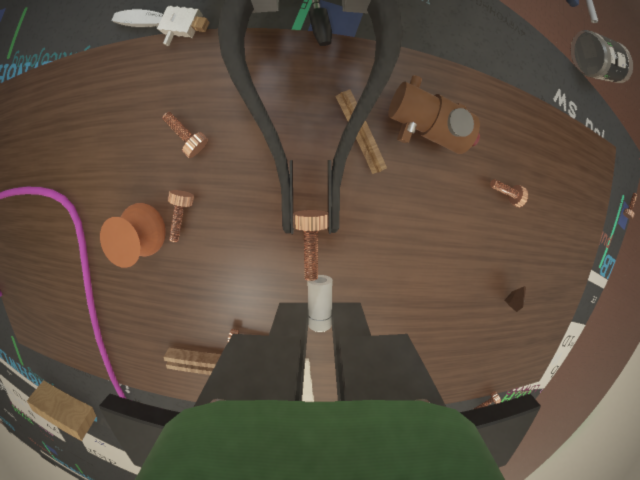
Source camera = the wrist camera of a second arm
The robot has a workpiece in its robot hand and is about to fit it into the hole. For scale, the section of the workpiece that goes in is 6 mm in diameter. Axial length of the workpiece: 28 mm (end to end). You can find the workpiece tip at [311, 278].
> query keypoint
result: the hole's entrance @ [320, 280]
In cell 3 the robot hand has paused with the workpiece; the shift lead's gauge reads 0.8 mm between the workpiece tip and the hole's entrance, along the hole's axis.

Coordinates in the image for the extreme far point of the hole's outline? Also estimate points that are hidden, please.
[319, 277]
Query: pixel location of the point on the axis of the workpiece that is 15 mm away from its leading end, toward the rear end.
[311, 244]
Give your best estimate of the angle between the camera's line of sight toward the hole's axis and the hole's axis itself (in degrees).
65
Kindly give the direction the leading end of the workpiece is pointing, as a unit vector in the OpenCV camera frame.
[0.00, 0.96, 0.29]
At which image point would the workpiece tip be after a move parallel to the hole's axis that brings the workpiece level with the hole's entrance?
[311, 280]
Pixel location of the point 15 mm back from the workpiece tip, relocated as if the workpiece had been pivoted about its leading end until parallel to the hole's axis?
[311, 244]
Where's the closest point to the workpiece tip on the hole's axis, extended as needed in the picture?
[320, 278]
